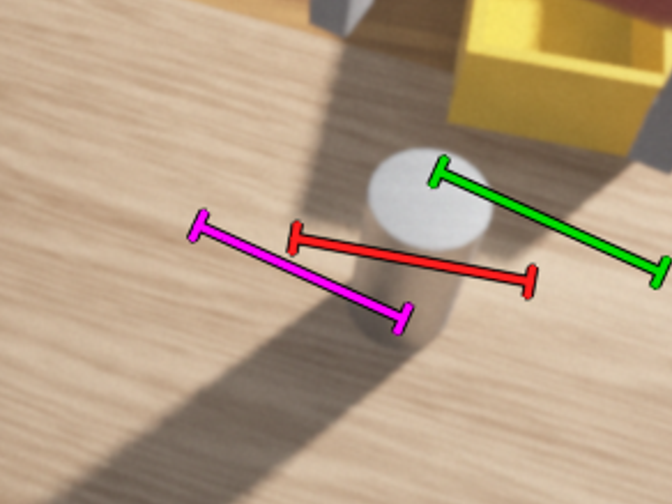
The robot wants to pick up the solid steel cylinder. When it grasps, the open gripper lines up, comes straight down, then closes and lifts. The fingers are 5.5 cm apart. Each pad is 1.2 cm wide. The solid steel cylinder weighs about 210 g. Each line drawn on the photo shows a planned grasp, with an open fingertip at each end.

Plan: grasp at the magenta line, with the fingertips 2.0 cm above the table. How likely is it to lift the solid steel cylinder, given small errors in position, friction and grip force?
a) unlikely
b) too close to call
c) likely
a
